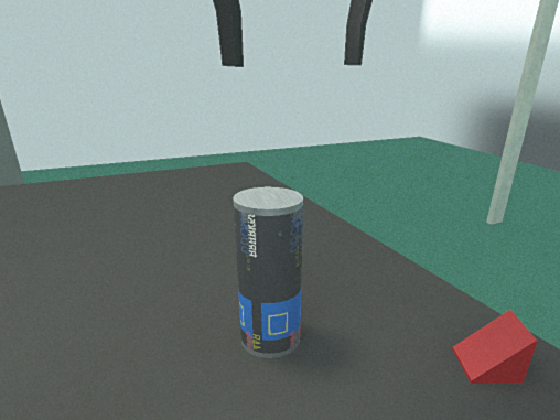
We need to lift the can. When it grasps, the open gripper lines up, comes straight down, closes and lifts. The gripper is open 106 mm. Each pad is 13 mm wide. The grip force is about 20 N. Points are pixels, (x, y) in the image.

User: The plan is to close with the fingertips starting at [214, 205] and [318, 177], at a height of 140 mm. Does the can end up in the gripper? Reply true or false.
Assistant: false
